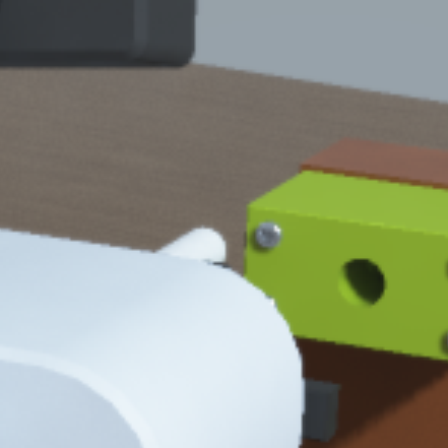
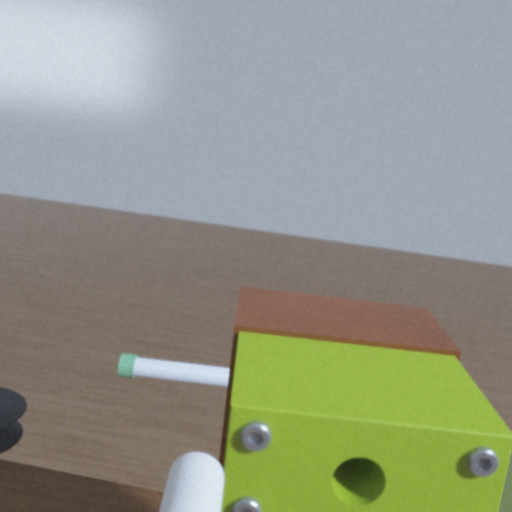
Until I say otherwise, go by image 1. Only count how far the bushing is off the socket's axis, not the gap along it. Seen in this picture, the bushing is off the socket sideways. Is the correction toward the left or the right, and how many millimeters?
Toward the right, 30.3 mm
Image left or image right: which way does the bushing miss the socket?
Image left
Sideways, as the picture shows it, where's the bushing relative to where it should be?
Too far left
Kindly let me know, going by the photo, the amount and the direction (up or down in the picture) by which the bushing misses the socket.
Up, 7.9 mm
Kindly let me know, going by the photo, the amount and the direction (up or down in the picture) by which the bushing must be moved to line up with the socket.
Down, 7.9 mm
